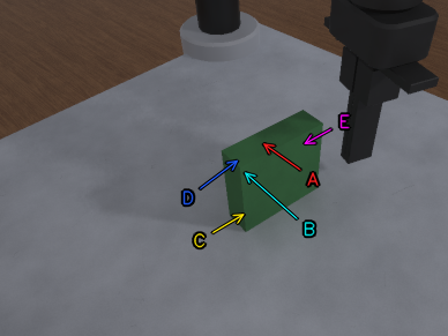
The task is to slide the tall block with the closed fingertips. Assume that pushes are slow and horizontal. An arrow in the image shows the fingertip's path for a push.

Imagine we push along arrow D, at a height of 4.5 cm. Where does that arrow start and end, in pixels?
From [200, 188] to [237, 161]

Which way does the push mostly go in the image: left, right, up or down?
right

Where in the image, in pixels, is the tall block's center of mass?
[274, 171]

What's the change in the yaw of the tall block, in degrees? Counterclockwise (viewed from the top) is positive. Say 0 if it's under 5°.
-16
